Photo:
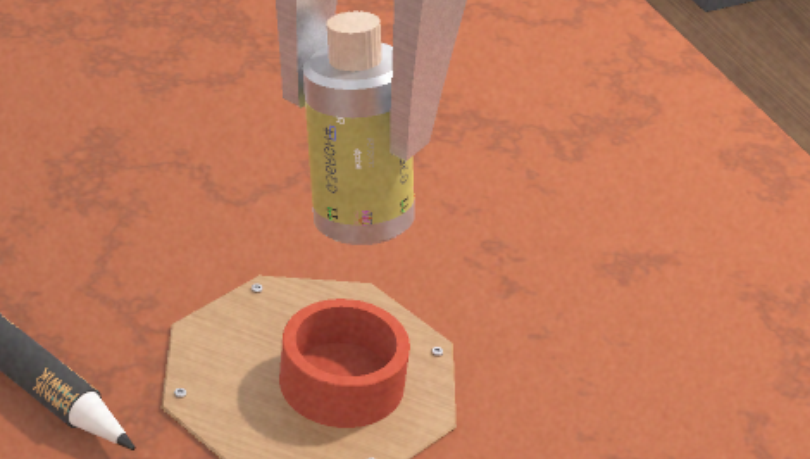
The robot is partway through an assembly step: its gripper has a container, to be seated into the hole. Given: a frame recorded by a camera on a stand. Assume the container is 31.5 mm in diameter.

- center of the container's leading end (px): (364,222)
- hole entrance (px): (346,340)
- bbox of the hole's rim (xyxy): [295, 306, 396, 376]
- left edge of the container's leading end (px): (320,223)
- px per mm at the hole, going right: 2.9
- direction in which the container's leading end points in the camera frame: [0.04, 0.83, 0.55]
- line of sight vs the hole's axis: 47.0°
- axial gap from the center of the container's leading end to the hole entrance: 62.5 mm
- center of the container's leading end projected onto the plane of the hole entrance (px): (348,366)
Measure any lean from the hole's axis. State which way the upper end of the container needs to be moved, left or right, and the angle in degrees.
Right, 8.2 degrees
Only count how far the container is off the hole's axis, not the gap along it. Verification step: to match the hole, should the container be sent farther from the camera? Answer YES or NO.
YES
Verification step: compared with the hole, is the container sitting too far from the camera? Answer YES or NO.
NO
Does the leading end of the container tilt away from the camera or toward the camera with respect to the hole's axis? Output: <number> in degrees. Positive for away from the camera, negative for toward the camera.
-9.1
